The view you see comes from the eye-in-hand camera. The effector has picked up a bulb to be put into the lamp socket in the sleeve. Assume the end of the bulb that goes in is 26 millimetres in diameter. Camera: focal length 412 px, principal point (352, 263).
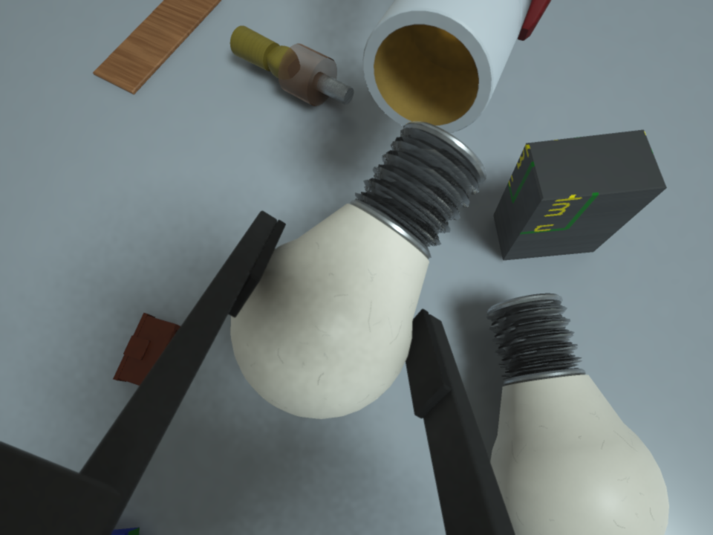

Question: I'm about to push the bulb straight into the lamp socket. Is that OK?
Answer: No. Tilt the bulb's tail end 8° right and 27° to the near side, pivoting on its leading end. Move the bulb 13.3 mm left and 8.7 mm to the near side. Then slide it straight in.

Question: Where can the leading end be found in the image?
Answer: (445, 151)

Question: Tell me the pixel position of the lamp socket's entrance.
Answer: (423, 80)

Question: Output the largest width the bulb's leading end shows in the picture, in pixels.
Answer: 91

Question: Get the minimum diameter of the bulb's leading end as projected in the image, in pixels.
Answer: 32

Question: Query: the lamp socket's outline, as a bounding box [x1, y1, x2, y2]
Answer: [373, 24, 478, 125]

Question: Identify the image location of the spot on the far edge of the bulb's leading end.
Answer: (439, 164)

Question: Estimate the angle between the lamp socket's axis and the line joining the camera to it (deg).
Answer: 38

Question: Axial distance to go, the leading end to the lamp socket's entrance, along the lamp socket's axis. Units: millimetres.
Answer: 9.2 mm

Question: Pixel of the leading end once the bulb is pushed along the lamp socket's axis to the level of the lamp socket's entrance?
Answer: (456, 128)
